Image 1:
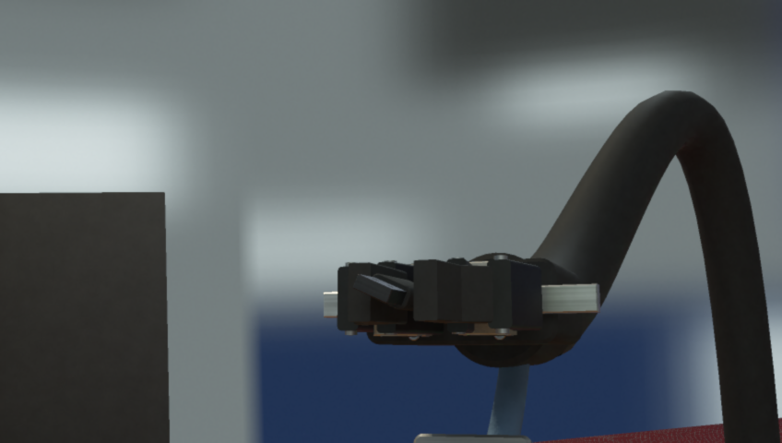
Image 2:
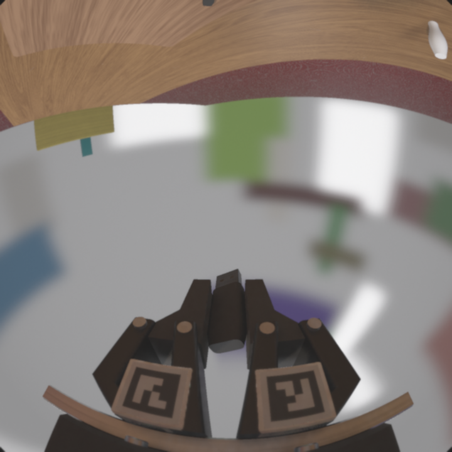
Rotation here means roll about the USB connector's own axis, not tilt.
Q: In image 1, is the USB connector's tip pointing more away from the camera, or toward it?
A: toward

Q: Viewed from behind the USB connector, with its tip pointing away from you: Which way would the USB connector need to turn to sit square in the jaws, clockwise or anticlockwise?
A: clockwise
